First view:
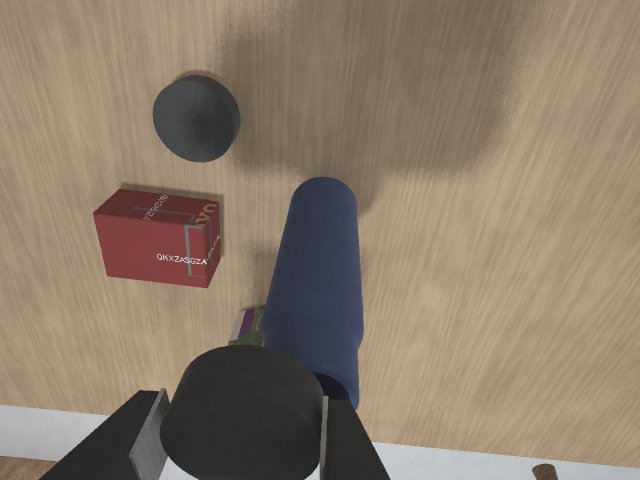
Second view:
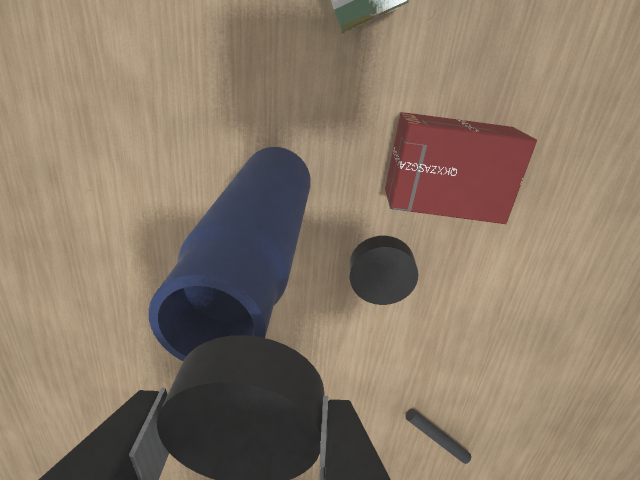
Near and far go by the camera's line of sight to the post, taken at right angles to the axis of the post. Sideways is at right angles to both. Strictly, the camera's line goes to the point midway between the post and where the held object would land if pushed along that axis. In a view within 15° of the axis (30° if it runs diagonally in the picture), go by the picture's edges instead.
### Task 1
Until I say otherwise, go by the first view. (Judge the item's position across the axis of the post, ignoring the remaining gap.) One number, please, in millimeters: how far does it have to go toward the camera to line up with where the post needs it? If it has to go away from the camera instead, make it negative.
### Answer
-9.2 mm

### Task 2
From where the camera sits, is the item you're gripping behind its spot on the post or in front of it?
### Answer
In front

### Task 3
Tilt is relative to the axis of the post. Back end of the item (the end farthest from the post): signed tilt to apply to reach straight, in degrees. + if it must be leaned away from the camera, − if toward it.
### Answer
3°

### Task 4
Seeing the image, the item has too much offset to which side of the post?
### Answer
The left
